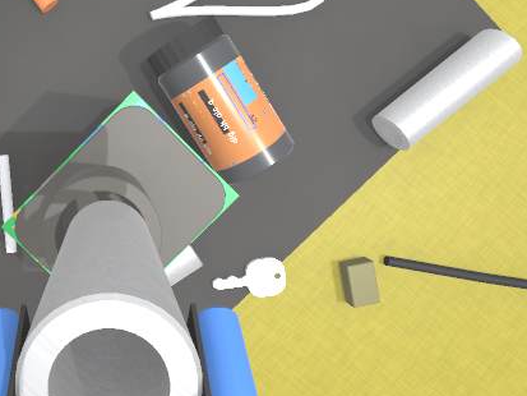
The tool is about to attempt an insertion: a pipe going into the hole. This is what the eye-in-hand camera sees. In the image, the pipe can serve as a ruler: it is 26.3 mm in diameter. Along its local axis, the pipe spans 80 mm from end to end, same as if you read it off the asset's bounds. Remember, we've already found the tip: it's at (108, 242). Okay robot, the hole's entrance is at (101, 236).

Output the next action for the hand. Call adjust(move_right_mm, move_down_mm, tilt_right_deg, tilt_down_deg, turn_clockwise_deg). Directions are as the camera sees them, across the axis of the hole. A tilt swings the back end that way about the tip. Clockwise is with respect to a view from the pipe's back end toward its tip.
adjust(-2.3, 2.1, 0, 0, 0)
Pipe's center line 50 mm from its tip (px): (108, 303)
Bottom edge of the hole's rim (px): (101, 282)
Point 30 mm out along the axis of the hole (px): (100, 262)
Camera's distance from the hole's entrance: 16.2 cm
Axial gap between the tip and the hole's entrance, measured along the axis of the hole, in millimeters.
Can't tell exactly when looking along the axis: probably 3 to 21 mm. A look from the side would settle it.
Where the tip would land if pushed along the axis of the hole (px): (108, 230)
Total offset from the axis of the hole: 3.1 mm
